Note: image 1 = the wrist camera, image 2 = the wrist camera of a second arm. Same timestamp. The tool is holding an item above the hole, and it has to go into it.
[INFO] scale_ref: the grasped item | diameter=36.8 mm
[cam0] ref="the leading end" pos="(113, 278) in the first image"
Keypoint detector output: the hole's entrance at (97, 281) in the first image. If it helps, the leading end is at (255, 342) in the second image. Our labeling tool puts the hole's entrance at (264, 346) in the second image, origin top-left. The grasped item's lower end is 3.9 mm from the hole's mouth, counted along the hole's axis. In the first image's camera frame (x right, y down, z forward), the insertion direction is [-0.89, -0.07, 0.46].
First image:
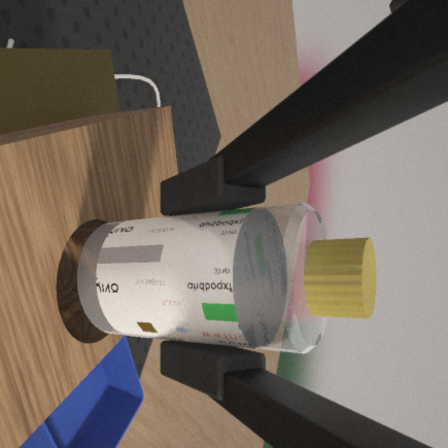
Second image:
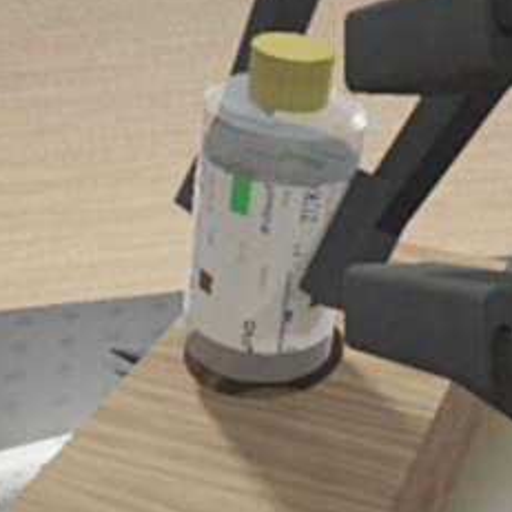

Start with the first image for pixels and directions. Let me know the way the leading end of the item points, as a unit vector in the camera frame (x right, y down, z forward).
[-0.81, 0.00, 0.59]
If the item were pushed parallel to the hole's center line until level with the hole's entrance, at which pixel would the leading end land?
(103, 277)
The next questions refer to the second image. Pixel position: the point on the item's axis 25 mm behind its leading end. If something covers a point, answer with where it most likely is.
(267, 255)
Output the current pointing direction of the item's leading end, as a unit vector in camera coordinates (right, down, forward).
[-0.14, 0.90, 0.41]
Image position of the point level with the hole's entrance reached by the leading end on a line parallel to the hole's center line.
(256, 355)
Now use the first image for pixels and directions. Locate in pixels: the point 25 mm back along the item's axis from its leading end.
(176, 278)
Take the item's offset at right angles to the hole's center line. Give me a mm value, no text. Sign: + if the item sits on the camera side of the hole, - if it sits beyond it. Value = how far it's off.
-3.5
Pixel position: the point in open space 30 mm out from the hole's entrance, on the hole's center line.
(180, 288)
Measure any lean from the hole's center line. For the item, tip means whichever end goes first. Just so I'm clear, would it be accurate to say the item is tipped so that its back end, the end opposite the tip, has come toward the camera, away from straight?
Yes
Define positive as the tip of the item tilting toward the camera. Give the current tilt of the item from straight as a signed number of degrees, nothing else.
-9
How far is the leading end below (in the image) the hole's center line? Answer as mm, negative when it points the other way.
-1.6
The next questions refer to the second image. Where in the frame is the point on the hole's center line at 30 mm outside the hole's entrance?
(257, 245)
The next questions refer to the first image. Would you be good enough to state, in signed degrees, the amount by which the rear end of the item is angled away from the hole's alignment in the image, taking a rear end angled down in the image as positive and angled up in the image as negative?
-3°
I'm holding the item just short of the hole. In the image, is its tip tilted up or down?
Down
